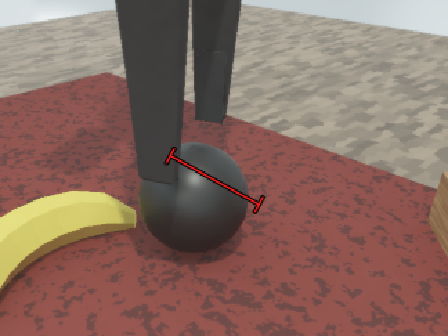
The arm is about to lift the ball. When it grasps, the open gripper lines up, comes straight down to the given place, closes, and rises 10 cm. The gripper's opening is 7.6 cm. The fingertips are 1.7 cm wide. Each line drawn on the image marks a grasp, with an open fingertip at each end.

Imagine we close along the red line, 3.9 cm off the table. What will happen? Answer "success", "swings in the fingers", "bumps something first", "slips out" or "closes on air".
success
